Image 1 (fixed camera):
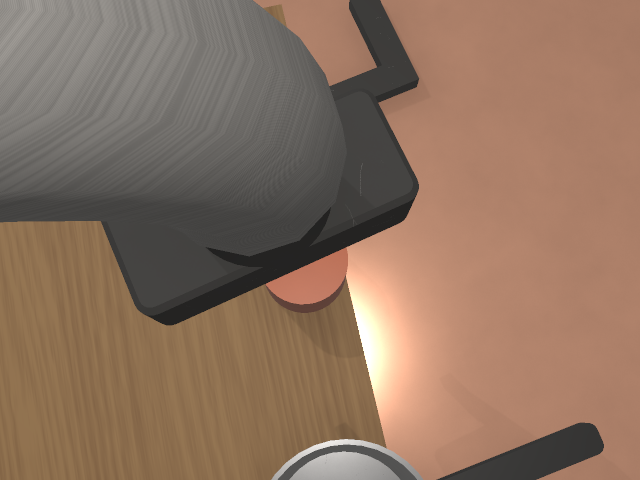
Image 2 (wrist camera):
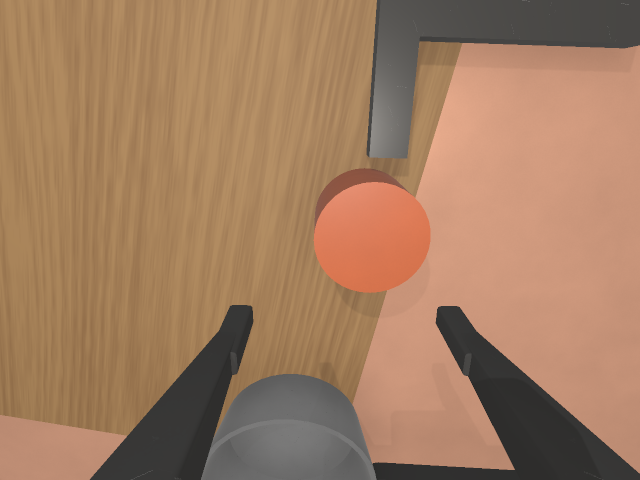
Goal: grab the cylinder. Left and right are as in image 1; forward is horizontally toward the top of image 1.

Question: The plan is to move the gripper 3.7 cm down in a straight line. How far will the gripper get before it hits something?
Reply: All the way
